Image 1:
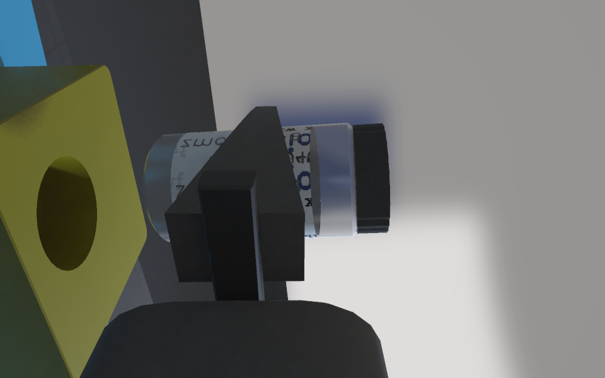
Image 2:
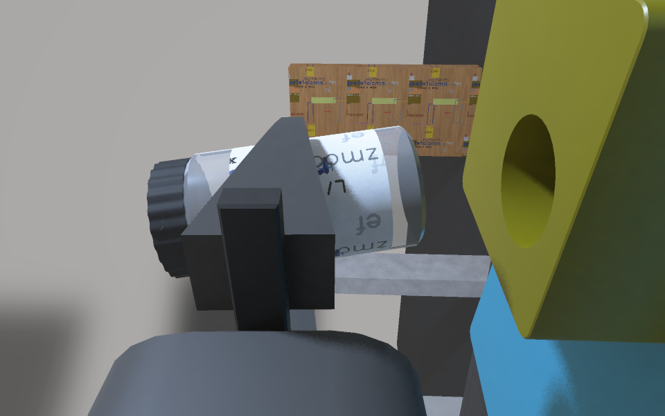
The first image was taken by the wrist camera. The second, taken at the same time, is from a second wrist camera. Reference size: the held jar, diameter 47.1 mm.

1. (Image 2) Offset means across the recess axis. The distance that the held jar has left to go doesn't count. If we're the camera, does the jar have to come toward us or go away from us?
toward us
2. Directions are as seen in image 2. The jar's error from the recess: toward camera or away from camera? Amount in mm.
Away from camera, 9 mm.
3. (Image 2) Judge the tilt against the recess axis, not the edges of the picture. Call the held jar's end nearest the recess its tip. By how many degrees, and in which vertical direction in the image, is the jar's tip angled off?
9° up
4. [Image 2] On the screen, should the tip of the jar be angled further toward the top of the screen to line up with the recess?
No
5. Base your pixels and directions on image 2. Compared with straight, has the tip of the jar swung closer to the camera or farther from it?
farther
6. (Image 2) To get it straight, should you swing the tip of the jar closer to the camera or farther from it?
closer
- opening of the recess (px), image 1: [71, 212]
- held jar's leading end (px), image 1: [168, 188]
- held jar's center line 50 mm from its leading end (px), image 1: [280, 183]
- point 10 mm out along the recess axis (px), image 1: [95, 211]
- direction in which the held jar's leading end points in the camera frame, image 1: [-0.99, 0.05, 0.12]
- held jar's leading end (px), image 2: [410, 185]
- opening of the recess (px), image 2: [524, 181]
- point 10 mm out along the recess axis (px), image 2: [496, 181]
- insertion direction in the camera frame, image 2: [1.00, 0.02, -0.04]
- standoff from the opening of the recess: 40 mm
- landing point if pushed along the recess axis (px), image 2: [514, 187]
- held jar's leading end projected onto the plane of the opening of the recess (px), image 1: [73, 191]
